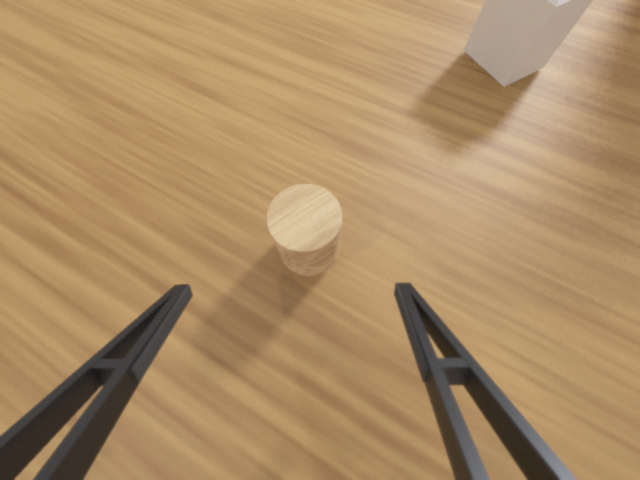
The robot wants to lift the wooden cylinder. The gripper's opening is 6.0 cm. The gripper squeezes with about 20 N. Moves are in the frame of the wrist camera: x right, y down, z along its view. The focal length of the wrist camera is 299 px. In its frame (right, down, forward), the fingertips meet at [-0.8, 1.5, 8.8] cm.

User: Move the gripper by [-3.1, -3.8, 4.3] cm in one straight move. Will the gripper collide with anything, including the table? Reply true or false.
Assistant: true

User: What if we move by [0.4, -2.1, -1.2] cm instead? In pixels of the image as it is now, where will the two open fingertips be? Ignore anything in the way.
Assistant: [189, 216] and [422, 213]

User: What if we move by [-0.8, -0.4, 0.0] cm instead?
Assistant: [165, 277] and [367, 276]

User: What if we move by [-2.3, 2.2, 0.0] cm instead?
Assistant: [113, 364] and [314, 363]

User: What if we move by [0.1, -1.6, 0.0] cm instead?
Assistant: [193, 235] and [396, 233]

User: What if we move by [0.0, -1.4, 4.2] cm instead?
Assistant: [232, 241] and [370, 240]
